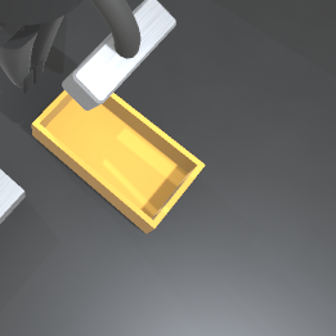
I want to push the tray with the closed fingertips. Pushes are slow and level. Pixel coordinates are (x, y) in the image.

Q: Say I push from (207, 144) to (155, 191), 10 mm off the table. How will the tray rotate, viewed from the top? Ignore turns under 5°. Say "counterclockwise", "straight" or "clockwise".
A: clockwise
